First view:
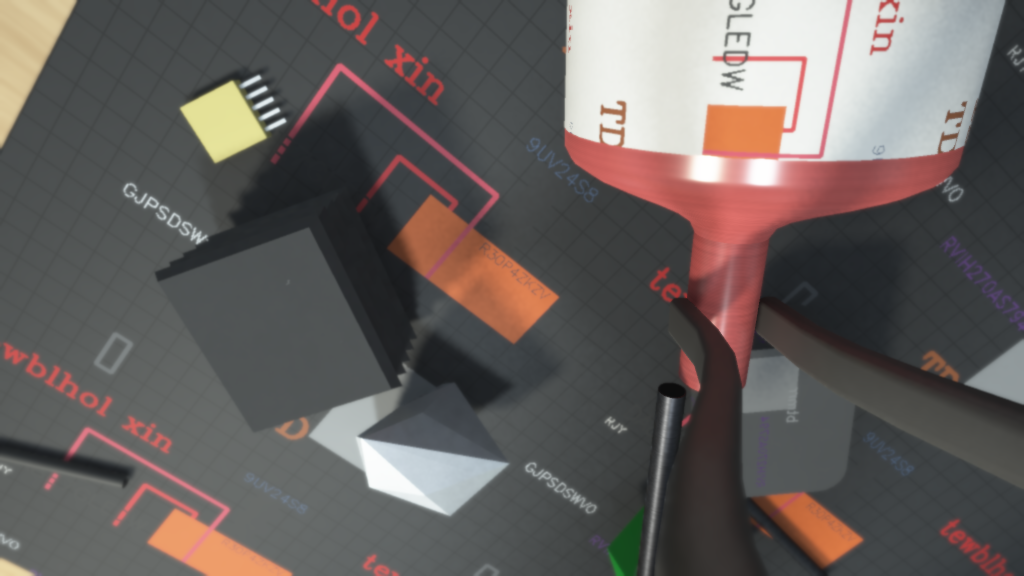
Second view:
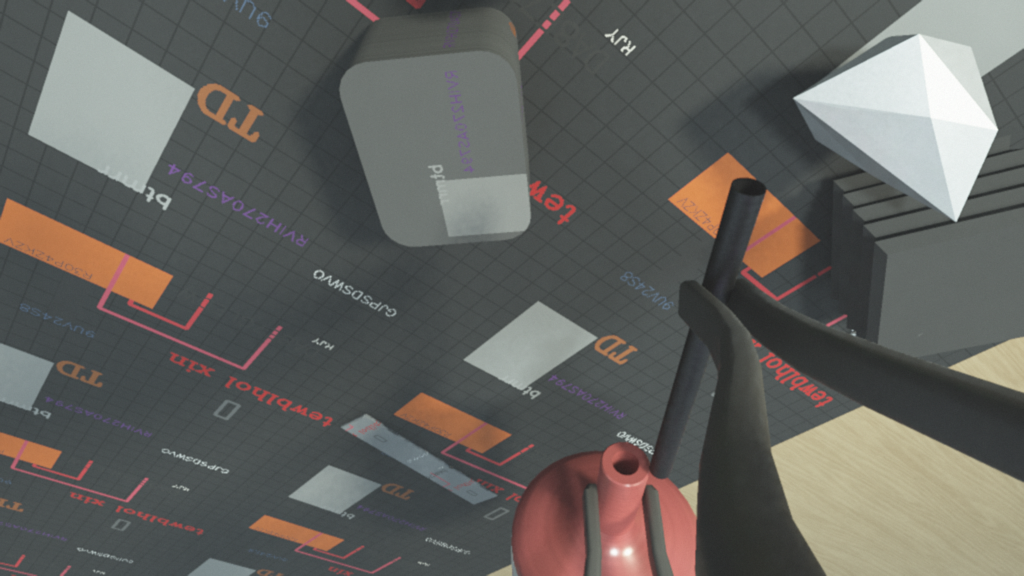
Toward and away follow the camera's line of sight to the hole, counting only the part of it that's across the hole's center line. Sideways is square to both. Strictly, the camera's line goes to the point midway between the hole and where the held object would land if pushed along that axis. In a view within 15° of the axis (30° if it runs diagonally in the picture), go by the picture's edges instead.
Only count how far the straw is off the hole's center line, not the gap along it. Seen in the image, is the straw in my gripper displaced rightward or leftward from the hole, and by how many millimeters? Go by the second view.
Rightward, 8.8 mm
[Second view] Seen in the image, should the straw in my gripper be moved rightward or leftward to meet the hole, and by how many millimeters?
Leftward, 8.8 mm
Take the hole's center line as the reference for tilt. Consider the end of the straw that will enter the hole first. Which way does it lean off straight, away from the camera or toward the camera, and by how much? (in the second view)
Toward the camera, 2°
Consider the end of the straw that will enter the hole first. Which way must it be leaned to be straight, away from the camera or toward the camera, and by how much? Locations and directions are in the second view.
Away from the camera, 2°
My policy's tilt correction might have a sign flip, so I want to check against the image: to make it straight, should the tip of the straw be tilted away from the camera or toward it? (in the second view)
The tip should be tilted away from the camera.
